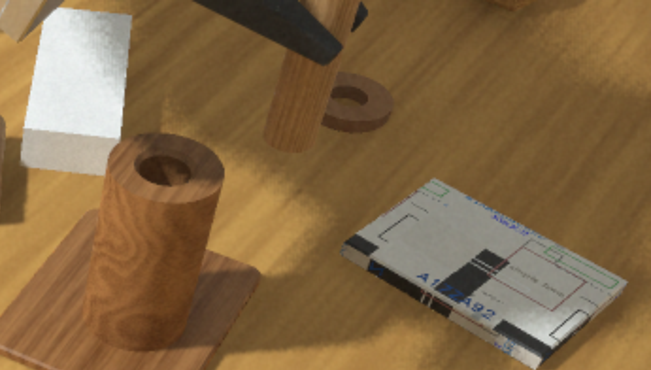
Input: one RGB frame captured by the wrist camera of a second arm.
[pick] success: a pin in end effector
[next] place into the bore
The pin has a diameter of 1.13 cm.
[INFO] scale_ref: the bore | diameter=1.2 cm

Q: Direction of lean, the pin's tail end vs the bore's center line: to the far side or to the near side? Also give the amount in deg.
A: 0°

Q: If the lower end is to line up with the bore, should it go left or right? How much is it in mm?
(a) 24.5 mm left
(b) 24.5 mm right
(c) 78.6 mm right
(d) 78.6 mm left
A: a

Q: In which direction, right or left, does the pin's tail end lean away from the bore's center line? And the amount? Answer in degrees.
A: 0°
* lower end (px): (288, 137)
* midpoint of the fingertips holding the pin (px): (348, 40)
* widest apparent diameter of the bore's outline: 54 px
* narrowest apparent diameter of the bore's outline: 31 px
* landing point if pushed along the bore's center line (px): (278, 171)
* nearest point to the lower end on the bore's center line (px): (173, 132)
